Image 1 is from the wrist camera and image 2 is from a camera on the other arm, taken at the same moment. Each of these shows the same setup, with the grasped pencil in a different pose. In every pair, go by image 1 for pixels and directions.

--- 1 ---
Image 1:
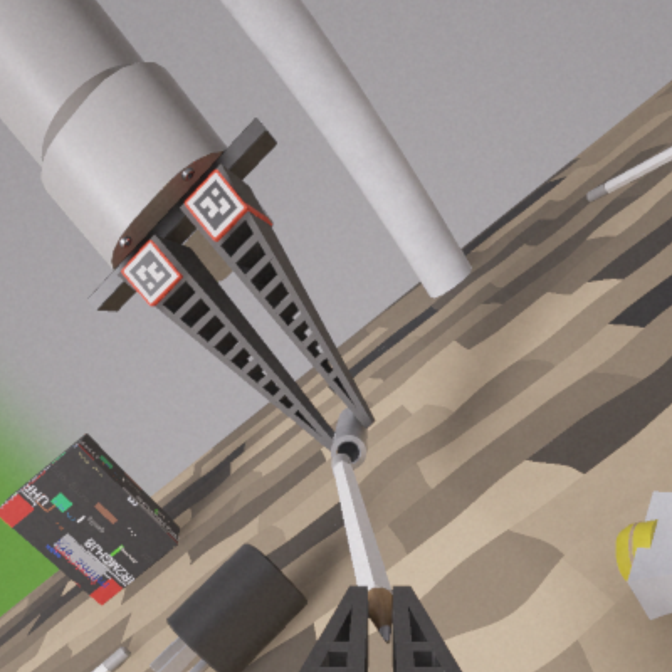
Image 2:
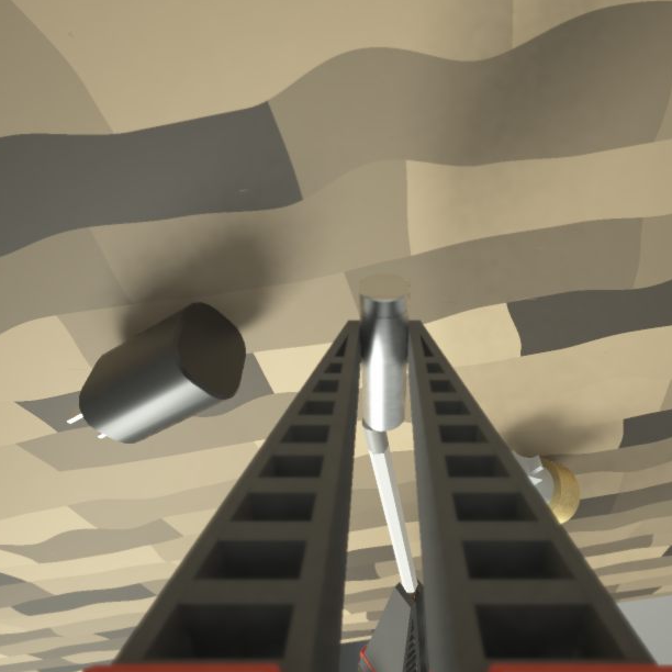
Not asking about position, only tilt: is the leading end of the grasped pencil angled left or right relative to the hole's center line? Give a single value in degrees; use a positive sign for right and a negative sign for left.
-5
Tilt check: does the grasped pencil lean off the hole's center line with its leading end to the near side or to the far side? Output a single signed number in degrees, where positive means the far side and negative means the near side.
5
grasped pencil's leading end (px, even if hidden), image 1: (341, 462)
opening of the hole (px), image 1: (348, 452)
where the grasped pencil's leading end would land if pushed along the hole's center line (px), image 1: (341, 460)

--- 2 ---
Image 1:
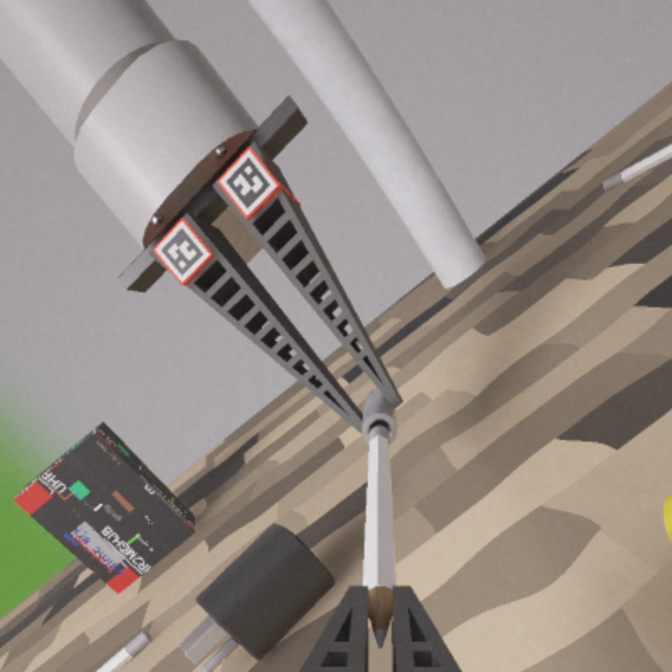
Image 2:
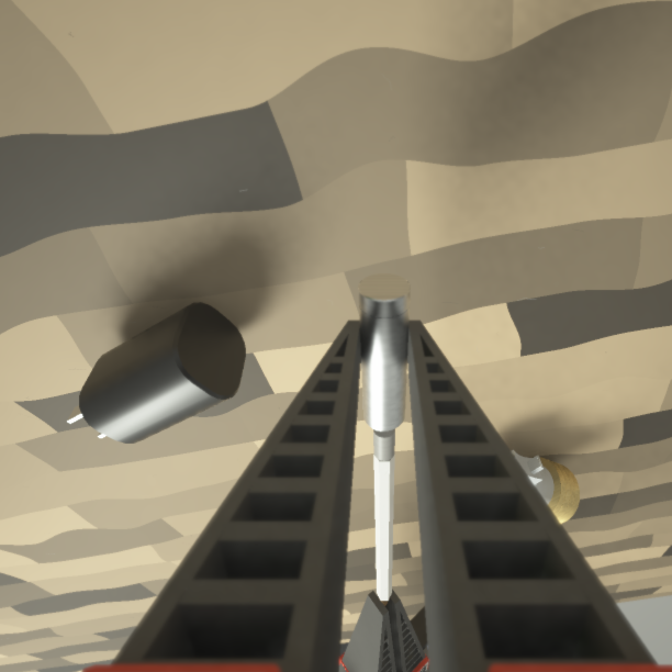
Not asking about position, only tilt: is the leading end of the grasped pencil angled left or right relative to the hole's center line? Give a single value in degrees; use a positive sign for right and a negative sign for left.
0
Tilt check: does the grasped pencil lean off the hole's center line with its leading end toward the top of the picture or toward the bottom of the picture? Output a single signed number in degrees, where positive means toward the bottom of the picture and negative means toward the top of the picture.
0
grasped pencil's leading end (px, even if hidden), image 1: (379, 435)
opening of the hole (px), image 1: (379, 430)
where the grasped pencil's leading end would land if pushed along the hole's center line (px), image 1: (379, 430)
